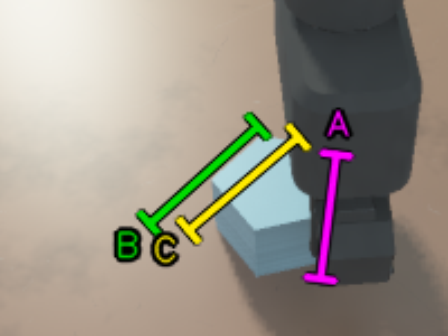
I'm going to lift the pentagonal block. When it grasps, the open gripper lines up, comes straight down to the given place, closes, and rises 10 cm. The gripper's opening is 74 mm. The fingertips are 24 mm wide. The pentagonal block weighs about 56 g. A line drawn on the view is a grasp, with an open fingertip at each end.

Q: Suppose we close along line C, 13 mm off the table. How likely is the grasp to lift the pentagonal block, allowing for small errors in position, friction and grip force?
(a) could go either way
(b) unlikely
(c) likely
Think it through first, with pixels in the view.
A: Open fingertips: (188, 230) and (298, 137)
Way in: clear.
The fingers overlap it by 17 mm from their tips.
Width at the pads: 42 mm
Once gripped, the pads press on it about 20° from head-on.
Weight: about 56 g
Center of mass: (280, 205), 20 mm horizontally from the middle of where it's gripped
The pads can hold that.
Answer: c
